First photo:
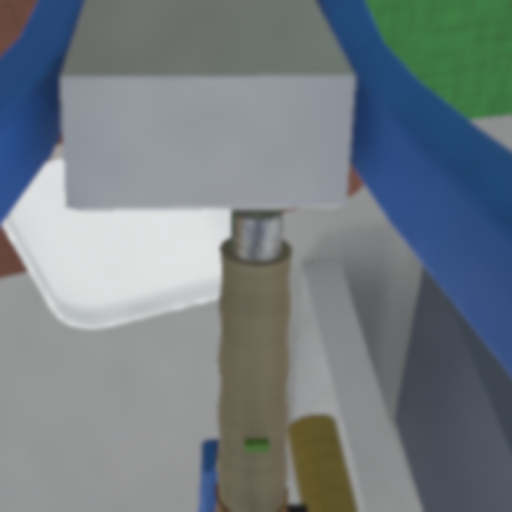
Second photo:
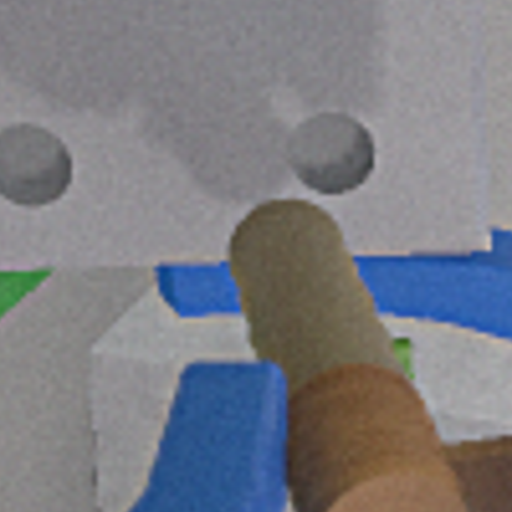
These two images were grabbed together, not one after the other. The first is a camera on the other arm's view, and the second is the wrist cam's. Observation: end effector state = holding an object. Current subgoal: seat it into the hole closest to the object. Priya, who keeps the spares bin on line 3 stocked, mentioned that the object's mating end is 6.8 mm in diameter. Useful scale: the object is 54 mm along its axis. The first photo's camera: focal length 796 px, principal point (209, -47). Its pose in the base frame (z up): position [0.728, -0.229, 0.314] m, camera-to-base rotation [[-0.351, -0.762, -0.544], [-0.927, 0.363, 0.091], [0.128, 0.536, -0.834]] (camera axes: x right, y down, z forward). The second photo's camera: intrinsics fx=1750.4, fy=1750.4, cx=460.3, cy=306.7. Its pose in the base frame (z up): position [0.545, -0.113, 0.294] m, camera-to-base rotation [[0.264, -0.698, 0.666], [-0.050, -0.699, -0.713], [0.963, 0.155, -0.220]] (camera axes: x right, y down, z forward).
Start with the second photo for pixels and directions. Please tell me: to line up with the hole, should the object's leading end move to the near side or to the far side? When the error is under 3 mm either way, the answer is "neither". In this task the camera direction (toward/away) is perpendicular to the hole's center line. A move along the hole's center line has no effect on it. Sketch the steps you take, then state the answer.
The second photo: leading end at (279, 233), hole at (331, 153)
The first photo: leading end at (256, 210), hole at (235, 149)
Let g be the gap along the axis, d the offset away from the second photo's camera, and s the offset to the right in the second photo
s ≈ -3.4 mm
In the second photo it looks 7.2 mm out along the axis: 0.31 g + 0.95 d + 0.03 s = 7.2
In the first photo it looks 7.7 mm out along the axis: 0.87 g - 0.15 d + 0.47 s = 7.7
Solving: g = 11.4 mm, d = 4.0 mm
Answer: Near side
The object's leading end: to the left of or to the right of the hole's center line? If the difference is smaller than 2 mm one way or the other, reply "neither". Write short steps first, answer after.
Leading end at (279, 233), hole at (331, 153)
Gap along the axis ≈ 11.3 mm
Pushed straight in, it lands at (287, 190)
Its miss has a component of 37.7 px left
Scale that way ≈ 11.19 px/mm
Offset = 37.7 / 11.19 = 3.4 mm
Answer: Left
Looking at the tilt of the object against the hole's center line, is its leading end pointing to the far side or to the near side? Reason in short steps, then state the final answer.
Leading end at (279, 233)
30 mm back along its center line: (332, 376)
If it were straight, that would be at (249, 385)
The difference has a component of 17.8 px to the near side
At about 13.23 px/mm, that's 17.8 / 13.23 = 1.3 mm
Its rear end leans asin(1.3 / 30) = 2° that way, so its leading end points to the far side
Answer: Far side
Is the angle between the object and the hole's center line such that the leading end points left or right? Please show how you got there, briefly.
Leading end at (279, 233)
30 mm back along its center line: (332, 376)
If it were straight, that would be at (249, 385)
The difference has a component of 80.1 px right
At about 14.66 px/mm, that's 80.1 / 14.66 = 5.5 mm
Its rear end leans asin(5.5 / 30) = 11° that way, so its leading end points left
Answer: Left
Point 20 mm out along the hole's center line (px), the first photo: (232, 288)
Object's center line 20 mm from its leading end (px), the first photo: (254, 356)
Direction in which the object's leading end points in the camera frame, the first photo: [0.01, -1.00, -0.08]
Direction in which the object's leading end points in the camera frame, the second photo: [-0.22, -0.37, 0.91]
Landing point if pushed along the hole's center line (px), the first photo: (259, 132)
